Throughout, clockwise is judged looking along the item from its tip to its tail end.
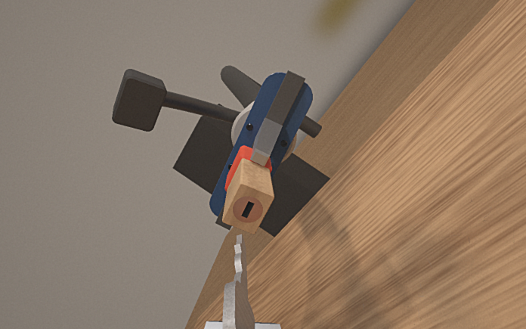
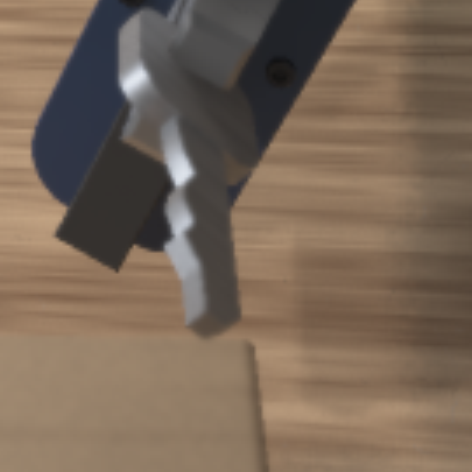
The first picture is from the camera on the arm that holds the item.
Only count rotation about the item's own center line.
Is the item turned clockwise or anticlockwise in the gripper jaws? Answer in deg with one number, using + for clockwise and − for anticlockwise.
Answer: 21
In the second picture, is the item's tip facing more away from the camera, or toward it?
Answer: Toward
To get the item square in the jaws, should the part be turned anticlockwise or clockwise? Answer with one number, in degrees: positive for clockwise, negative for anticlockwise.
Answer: -21
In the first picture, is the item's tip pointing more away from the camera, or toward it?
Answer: Away
